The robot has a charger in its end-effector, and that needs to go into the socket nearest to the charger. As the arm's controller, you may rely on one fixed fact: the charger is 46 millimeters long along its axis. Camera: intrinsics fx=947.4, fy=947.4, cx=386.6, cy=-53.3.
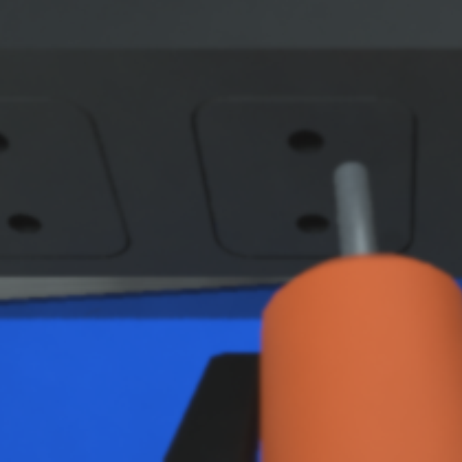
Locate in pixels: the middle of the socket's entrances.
(309, 184)
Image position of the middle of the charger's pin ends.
(352, 218)
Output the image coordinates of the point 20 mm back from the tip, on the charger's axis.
(365, 352)
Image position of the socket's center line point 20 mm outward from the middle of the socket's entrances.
(299, 317)
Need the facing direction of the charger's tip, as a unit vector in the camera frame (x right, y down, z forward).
[-0.11, -0.57, 0.82]
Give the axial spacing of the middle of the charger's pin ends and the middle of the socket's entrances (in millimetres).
5.8 mm
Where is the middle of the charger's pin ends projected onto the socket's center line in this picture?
(306, 219)
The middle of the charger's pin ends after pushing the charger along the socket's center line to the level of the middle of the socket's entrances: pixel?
(353, 183)
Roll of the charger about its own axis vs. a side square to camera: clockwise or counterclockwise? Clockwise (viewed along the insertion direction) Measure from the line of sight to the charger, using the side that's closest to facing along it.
clockwise
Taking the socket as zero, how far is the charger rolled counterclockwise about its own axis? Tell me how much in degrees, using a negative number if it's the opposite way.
0
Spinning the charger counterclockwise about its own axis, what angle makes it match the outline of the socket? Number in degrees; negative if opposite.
0
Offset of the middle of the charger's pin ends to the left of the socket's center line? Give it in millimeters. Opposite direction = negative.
-6.2
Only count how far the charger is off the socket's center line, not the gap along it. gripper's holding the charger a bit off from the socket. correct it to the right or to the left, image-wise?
to the left
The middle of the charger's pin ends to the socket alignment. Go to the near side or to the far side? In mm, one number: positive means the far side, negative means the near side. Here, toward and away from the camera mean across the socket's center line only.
0.6
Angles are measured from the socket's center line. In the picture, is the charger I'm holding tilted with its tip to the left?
Yes
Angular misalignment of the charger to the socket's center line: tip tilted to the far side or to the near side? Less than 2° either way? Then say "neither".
far side
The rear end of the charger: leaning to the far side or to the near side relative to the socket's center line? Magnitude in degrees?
near side, 5°
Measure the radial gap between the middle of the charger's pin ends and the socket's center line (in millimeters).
6.3 mm
